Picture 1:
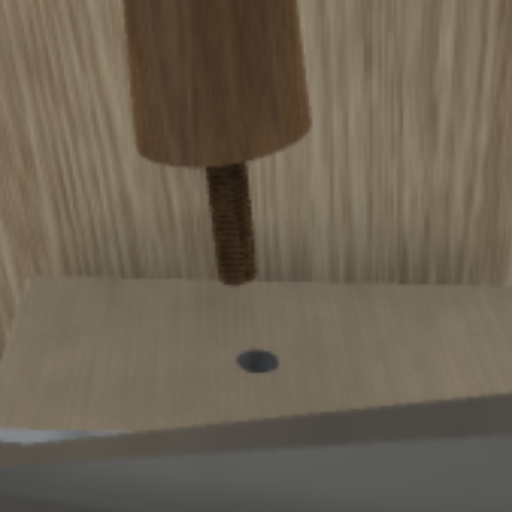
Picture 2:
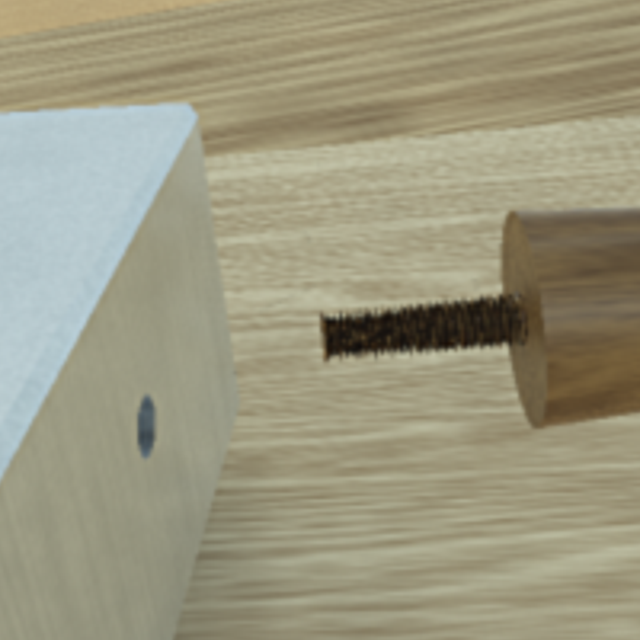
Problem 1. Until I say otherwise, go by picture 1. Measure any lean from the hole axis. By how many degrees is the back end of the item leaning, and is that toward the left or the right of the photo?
8.6°, toward the left.

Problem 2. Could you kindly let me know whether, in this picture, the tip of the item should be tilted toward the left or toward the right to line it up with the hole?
The tip should be tilted toward the left.

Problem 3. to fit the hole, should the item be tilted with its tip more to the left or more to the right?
left

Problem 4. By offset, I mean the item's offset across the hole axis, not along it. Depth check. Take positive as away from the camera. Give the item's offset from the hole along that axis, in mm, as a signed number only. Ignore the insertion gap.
-9.4

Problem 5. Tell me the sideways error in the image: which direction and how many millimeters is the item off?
Left, 4.1 mm

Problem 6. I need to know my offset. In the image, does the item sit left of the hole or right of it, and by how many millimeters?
Left of it, 4.1 mm

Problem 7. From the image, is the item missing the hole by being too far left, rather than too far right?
Yes
